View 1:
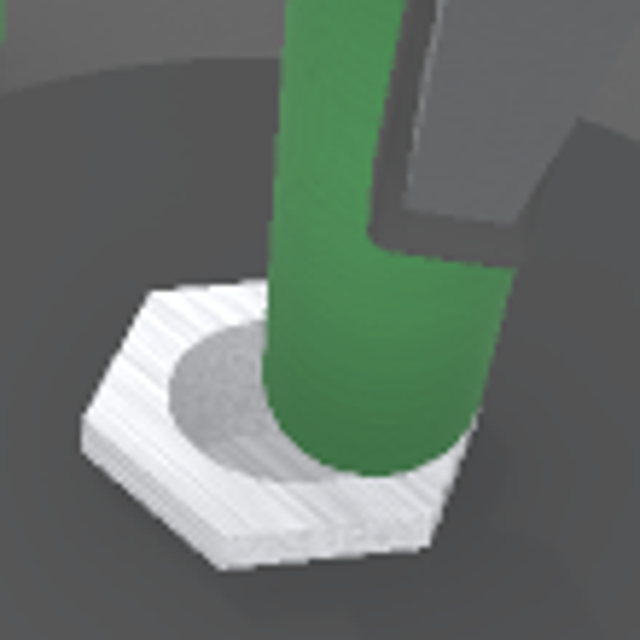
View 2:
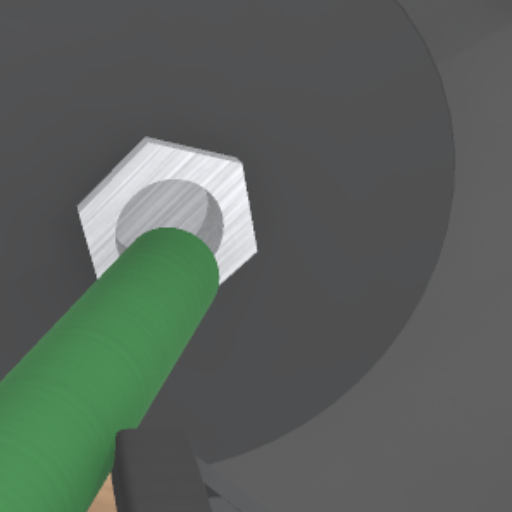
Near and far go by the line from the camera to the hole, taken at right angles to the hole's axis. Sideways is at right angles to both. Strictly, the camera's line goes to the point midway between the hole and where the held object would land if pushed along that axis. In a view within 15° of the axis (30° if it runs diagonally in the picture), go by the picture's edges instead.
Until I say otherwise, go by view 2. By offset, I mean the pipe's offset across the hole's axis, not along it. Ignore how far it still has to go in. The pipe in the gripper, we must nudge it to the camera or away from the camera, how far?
To the camera, 5.3 mm.
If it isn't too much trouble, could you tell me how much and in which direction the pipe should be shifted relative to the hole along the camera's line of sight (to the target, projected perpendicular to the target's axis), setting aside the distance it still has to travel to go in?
5.3 mm toward the camera
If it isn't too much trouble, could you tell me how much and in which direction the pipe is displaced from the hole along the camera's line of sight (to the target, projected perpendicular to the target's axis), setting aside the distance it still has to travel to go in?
5.3 mm away from the camera
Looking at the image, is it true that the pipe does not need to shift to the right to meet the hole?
No
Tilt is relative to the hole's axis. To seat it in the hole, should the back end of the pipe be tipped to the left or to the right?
right
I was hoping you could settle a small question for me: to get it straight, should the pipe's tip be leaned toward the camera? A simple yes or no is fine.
Yes
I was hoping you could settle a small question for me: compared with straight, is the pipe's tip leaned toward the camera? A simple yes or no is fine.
No
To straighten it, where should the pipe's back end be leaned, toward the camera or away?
It should be leaned away from the camera.
